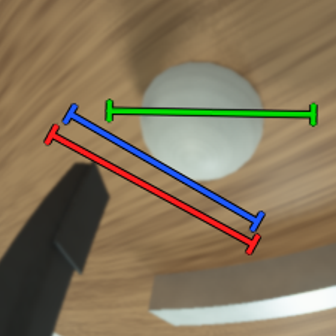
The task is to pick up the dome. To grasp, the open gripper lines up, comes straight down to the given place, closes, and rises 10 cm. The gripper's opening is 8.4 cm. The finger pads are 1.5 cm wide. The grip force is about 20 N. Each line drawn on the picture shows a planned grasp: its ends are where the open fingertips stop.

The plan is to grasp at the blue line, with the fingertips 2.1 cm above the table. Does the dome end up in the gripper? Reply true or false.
false
